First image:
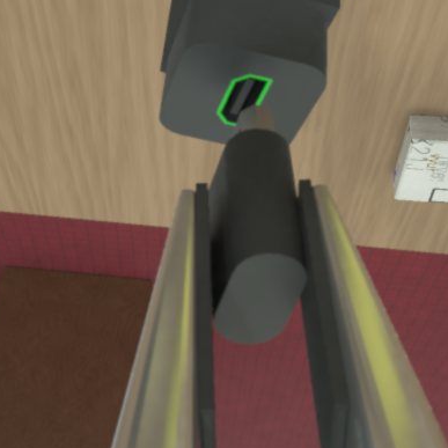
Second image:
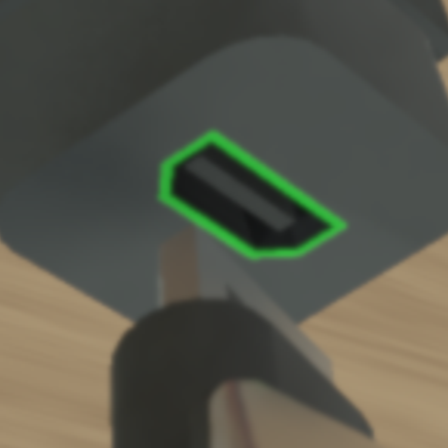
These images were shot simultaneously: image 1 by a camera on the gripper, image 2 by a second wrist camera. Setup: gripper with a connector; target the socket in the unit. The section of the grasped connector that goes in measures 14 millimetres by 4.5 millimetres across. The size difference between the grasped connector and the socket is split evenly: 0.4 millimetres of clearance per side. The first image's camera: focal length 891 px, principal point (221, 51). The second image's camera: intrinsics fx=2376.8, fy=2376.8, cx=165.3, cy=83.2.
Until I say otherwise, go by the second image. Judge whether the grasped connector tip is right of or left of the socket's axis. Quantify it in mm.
left, 2.4 mm
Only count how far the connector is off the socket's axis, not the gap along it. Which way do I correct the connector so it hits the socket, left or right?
right
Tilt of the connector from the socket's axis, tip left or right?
right
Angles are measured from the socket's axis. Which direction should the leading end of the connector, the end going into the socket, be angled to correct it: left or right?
left
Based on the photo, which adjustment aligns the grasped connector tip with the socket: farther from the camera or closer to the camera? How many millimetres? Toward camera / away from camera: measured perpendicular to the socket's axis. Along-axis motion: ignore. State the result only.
farther, 4.6 mm
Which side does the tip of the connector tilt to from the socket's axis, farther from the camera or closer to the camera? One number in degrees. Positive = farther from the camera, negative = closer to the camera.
+18
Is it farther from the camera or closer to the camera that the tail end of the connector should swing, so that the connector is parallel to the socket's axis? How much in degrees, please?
farther, 18°
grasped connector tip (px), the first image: (244, 136)
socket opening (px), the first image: (241, 100)
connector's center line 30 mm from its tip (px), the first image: (257, 273)
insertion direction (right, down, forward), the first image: [0.08, -0.78, 0.62]
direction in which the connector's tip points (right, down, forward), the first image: [-0.03, -0.55, 0.83]
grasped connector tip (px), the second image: (235, 308)
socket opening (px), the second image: (243, 203)
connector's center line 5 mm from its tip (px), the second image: (240, 360)
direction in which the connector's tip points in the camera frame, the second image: [-0.03, -0.55, 0.83]
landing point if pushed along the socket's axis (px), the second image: (196, 174)
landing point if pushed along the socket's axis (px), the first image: (249, 84)
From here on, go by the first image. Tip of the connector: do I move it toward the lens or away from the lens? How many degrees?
Toward the lens, 18°
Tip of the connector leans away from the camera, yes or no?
Yes
